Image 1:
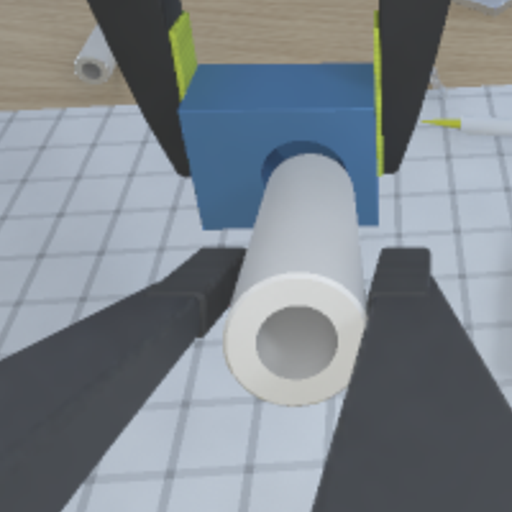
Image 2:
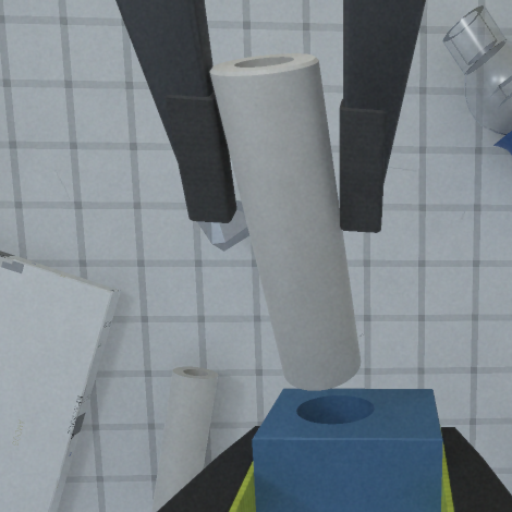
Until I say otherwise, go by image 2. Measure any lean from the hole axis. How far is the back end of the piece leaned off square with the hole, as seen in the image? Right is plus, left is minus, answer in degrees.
-7°

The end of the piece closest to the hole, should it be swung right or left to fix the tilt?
It should be swung left.

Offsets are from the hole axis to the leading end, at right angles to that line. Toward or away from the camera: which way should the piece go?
Away from the camera

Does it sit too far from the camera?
No.

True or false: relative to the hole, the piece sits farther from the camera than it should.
False

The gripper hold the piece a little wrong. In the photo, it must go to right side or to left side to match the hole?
Right side

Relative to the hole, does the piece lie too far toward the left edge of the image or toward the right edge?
It lies too far toward the left edge.

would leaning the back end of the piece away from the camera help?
yes
